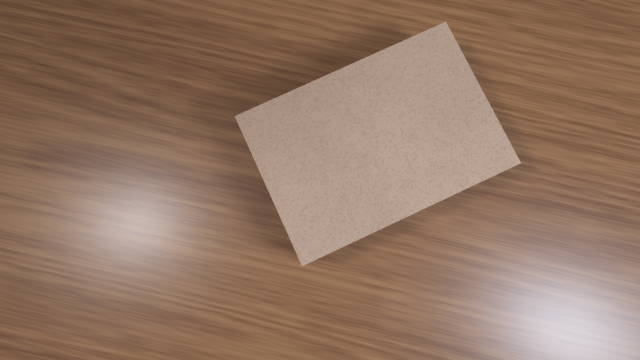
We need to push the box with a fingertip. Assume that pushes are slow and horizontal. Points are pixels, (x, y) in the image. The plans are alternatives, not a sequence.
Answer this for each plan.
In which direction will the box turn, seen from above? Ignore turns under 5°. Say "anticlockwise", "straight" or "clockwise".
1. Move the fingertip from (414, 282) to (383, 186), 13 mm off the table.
straight
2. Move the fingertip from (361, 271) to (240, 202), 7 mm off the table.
clockwise
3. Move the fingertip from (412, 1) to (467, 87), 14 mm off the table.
clockwise
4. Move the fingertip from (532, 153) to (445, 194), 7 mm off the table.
clockwise
